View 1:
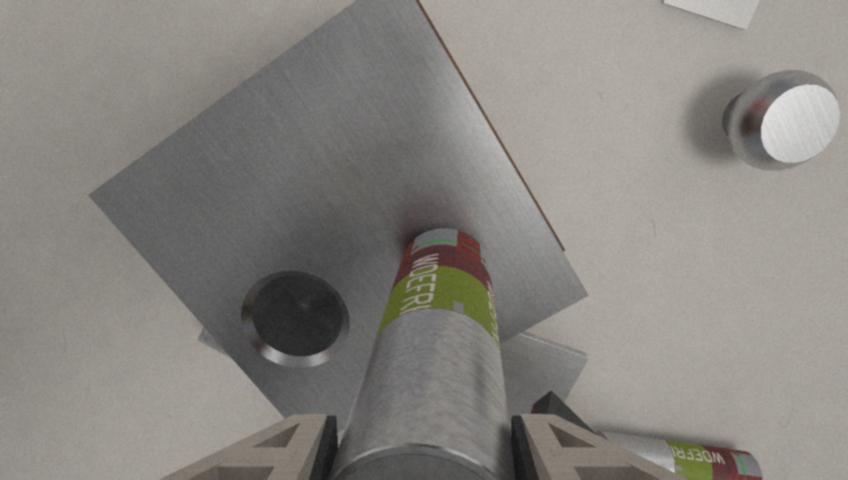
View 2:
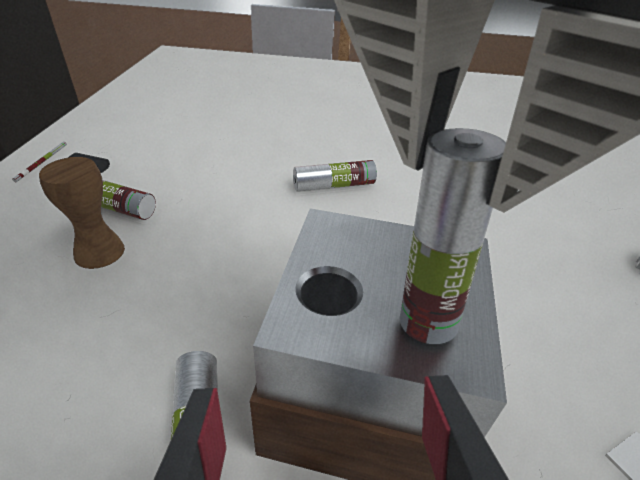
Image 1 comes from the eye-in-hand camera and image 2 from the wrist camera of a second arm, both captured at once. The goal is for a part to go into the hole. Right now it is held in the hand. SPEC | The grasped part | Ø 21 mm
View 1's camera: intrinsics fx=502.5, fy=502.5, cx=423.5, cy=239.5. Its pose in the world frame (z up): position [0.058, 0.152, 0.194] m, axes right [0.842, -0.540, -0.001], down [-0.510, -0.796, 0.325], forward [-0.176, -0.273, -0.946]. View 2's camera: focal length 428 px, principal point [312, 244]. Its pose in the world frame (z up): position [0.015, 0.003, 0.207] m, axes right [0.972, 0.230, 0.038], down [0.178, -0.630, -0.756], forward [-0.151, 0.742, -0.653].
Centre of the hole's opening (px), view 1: [295, 320]
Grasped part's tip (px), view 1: [445, 270]
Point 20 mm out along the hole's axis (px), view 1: [272, 366]
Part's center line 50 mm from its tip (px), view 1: [431, 405]
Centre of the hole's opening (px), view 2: [329, 289]
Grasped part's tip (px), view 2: [428, 322]
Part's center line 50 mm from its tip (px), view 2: [453, 206]
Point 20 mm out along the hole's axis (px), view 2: [332, 251]
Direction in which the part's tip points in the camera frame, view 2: [0.02, 0.79, 0.61]
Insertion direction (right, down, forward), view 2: [-0.04, 0.76, 0.65]
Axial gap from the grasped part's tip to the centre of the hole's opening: 0.17 cm
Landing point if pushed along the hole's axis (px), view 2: [427, 325]
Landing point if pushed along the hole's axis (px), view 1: [444, 267]
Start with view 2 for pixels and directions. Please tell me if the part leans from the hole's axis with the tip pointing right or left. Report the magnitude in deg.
Right, 4°
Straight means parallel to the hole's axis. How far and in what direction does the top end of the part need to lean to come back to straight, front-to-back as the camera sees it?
2° toward the camera
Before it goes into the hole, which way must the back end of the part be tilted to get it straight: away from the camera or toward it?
The back end must be tilted 2° toward the camera.
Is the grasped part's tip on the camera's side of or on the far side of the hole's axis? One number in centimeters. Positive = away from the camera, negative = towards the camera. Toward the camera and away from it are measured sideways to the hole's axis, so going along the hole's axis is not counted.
-0.66
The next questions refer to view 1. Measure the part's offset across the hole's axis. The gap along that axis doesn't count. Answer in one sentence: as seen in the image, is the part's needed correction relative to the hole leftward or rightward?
Its needed correction is leftward.
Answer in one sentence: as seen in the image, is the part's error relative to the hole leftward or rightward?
Its error is rightward.
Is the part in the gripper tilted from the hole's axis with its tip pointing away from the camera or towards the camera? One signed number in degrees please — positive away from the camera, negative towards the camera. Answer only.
-1
